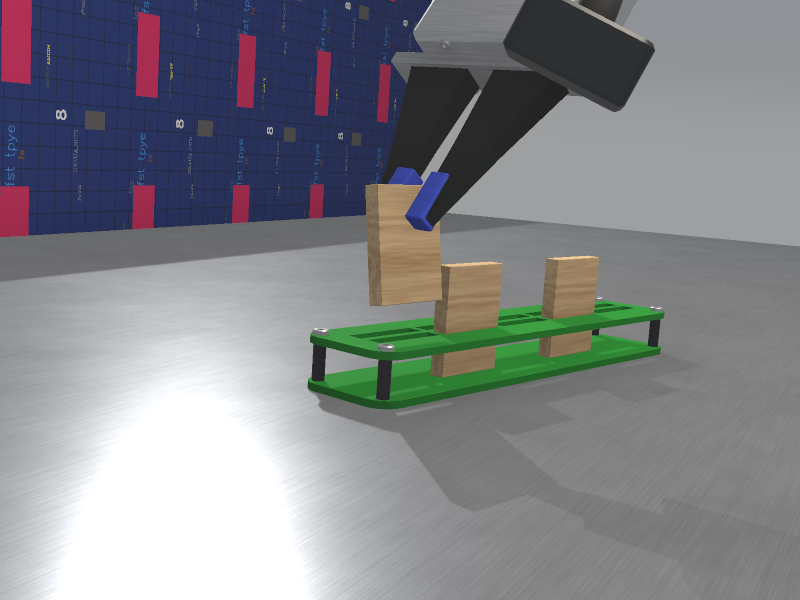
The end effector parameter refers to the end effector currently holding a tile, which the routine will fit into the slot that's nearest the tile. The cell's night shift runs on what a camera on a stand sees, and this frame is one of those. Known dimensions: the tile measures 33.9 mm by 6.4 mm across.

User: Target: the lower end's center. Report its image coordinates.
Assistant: (406, 302)
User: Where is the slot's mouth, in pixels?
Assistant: (404, 337)
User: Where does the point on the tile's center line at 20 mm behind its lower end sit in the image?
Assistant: (405, 250)
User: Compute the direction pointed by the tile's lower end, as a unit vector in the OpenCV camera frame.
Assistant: [0.03, 1.00, 0.05]
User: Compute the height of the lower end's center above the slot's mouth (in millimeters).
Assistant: 13.3 mm
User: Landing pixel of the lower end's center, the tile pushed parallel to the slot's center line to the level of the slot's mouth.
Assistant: (404, 337)
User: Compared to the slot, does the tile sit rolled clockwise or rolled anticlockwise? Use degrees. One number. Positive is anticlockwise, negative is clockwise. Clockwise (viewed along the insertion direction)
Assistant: 0
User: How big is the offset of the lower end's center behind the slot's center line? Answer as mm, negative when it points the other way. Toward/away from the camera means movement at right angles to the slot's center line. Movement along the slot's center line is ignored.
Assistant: 0.1
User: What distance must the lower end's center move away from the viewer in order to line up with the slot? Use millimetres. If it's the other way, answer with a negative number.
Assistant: -0.1
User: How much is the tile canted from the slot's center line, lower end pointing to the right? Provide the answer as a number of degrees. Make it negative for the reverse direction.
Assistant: 6
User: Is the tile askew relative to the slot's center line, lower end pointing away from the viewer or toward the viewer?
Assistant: toward
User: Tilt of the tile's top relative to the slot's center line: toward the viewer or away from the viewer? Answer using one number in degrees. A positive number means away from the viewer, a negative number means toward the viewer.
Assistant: 5
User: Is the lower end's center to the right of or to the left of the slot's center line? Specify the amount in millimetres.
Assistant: left, 0.1 mm
